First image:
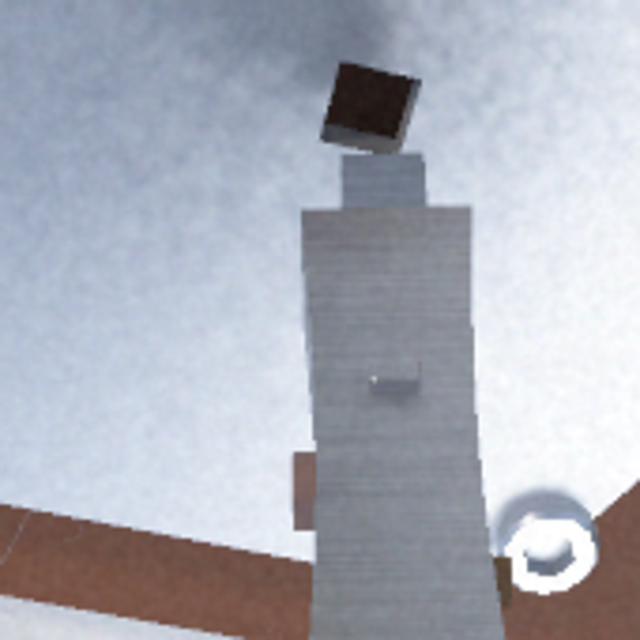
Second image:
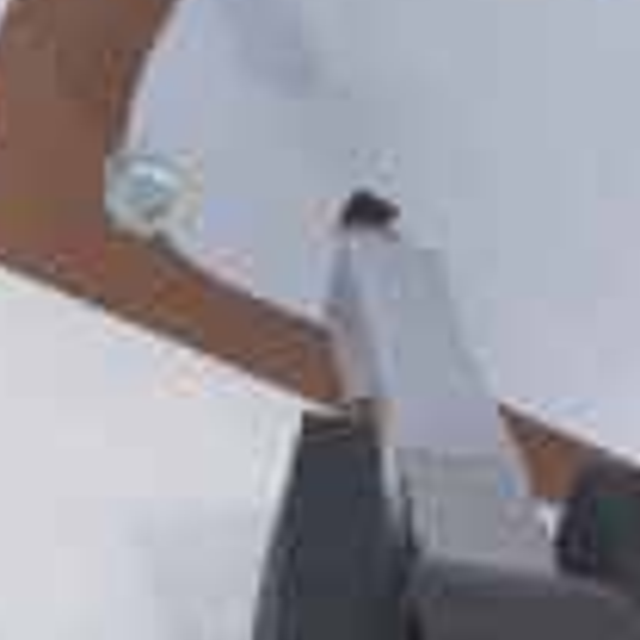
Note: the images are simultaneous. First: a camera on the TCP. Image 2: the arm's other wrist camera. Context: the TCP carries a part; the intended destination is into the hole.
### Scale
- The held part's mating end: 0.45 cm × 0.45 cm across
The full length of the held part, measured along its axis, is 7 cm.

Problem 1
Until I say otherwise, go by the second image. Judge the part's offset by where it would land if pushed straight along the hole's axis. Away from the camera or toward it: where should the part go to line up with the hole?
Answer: Away from it
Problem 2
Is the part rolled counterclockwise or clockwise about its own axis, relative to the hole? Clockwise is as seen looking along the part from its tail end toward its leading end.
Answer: Counterclockwise
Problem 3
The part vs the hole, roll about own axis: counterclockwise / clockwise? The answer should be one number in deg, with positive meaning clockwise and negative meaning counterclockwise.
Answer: -16
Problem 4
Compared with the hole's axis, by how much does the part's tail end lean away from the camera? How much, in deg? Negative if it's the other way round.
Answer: -8
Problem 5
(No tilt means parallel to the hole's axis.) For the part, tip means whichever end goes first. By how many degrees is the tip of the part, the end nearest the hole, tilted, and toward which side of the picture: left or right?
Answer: 4° to the left
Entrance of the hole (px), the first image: (370, 110)
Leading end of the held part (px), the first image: (381, 187)
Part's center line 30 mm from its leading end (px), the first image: (400, 577)
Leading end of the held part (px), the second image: (371, 249)
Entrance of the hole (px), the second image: (367, 218)
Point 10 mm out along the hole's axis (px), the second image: (373, 277)
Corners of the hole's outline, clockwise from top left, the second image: (356, 187), (402, 208), (377, 248), (332, 228)
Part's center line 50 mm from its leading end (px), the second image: (473, 593)
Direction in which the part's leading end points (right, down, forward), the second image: [-0.02, -0.25, 0.97]
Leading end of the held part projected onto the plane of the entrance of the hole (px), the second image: (367, 207)
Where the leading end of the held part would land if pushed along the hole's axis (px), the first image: (374, 128)
